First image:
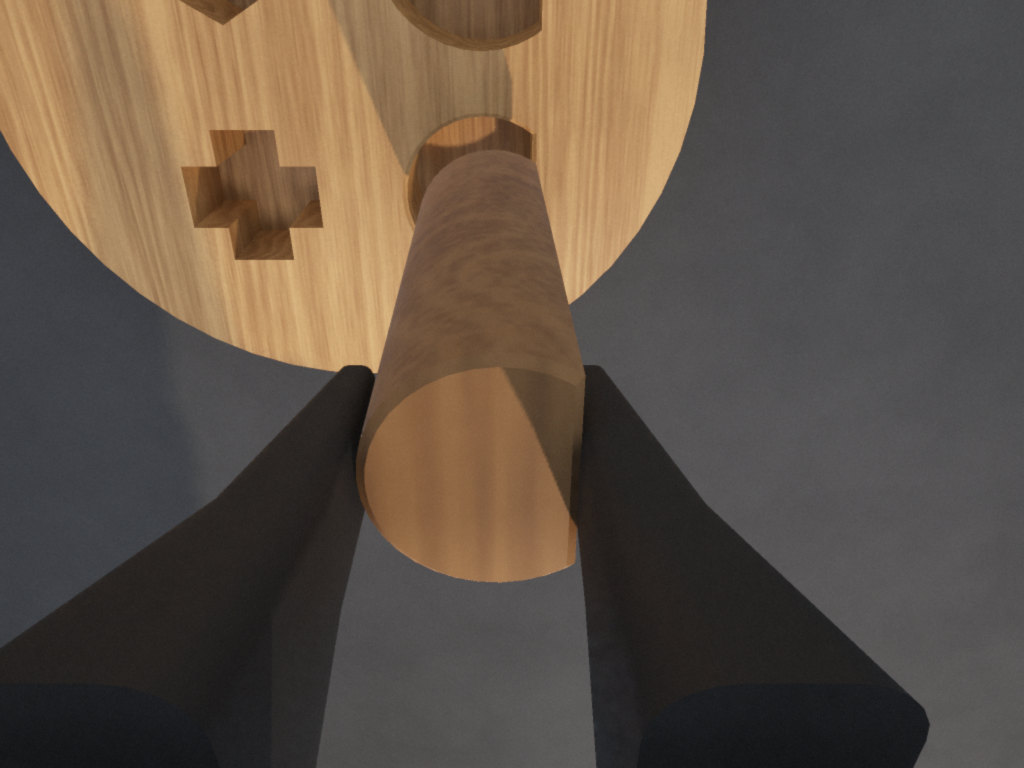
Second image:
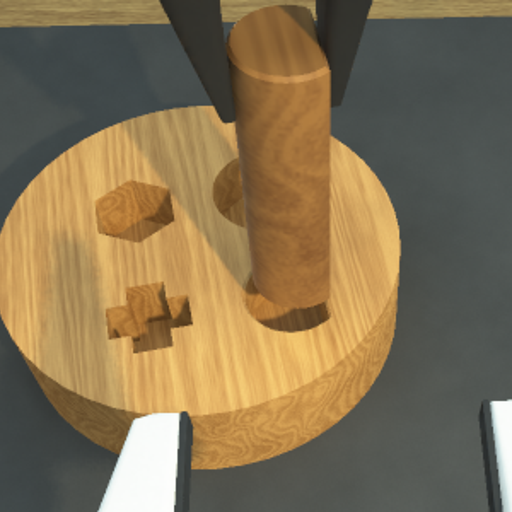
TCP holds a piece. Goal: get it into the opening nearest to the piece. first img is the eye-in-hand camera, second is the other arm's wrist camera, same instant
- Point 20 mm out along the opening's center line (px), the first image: [481, 224]
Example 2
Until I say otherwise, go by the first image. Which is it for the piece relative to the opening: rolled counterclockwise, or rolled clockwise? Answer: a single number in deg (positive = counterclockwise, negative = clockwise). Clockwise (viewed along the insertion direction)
0.0
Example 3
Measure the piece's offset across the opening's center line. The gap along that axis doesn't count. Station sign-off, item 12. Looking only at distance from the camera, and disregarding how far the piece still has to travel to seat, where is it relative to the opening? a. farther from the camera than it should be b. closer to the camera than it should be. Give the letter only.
a
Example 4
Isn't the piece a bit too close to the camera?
No
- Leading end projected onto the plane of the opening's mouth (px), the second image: [299, 295]
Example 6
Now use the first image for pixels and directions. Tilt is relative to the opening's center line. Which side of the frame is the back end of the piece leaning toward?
Right
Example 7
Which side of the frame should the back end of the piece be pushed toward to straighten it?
Left
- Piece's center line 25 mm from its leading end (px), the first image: [493, 261]
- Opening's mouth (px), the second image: [292, 291]
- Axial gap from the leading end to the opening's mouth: 12.0 mm
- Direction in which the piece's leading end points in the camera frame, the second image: [-0.03, 0.49, 0.87]
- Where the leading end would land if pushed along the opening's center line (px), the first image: [494, 207]
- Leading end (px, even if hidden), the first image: [493, 223]
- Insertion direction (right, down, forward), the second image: [0.00, 0.47, 0.88]
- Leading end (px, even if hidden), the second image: [297, 275]
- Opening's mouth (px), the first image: [484, 197]
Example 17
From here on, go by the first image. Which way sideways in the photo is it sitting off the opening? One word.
right
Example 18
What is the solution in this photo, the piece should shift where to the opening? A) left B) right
A
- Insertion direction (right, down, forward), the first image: [0.00, -0.50, 0.86]
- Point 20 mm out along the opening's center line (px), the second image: [288, 257]
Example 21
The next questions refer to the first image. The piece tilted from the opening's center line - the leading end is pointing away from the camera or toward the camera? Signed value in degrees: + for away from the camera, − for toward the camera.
0.7
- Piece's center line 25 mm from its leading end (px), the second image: [295, 228]
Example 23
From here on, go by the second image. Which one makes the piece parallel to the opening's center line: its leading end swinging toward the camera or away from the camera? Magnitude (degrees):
0.7 degrees away
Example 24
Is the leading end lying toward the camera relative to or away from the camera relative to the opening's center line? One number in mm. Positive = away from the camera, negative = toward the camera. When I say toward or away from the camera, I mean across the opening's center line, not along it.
-2.2
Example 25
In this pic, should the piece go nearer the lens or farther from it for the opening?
Farther
